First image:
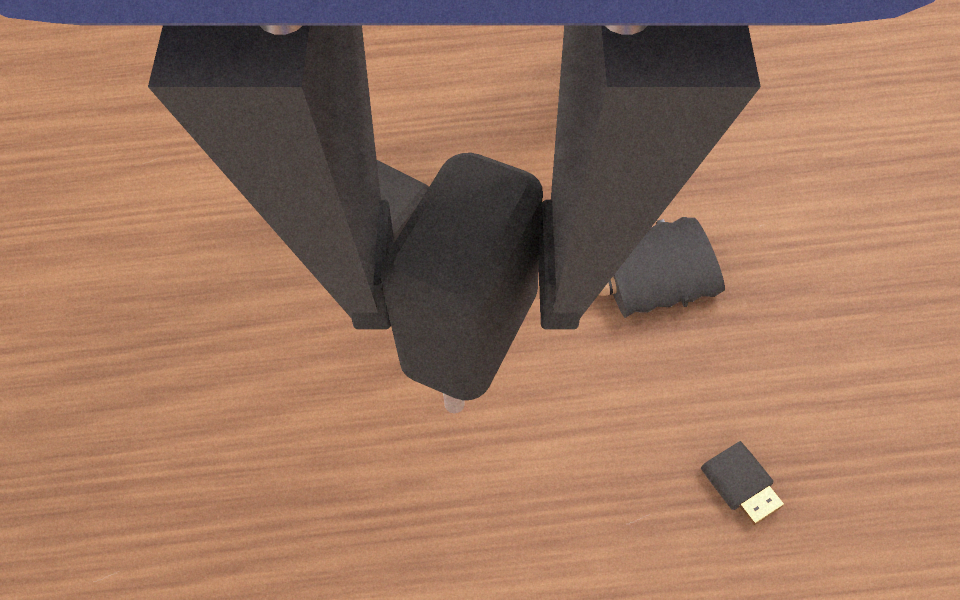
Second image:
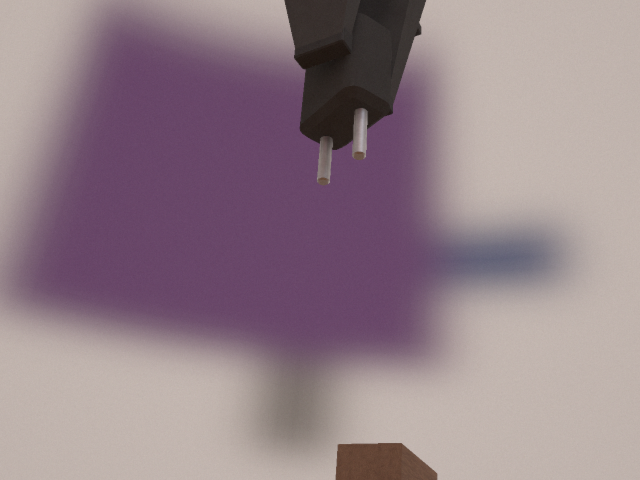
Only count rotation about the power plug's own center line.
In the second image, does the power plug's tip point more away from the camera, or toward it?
Toward

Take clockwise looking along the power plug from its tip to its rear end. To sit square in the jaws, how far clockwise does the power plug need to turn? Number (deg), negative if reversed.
+25

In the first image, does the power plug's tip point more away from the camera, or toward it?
Away
